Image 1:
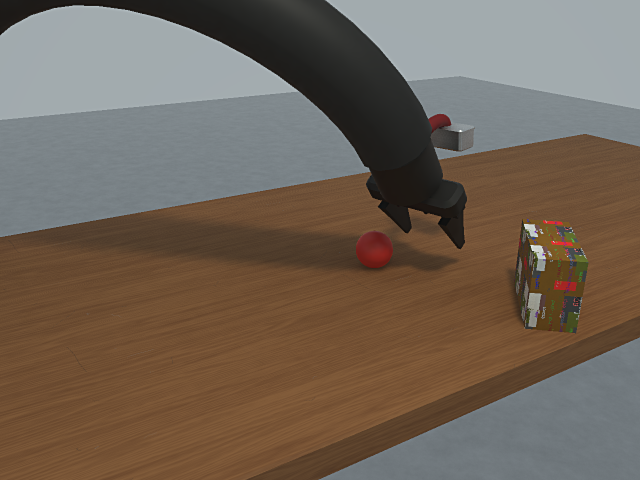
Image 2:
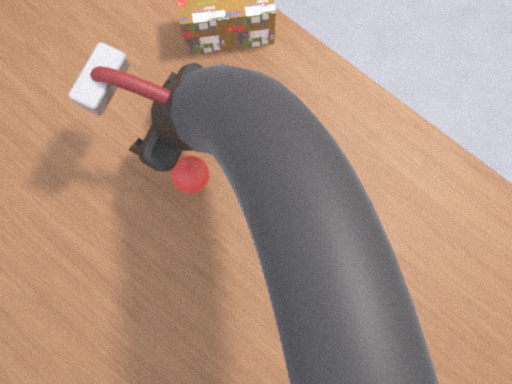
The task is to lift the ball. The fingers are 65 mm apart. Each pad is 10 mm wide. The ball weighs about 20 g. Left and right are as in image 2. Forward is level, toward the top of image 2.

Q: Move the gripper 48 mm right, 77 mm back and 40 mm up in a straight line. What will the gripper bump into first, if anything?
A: Nothing
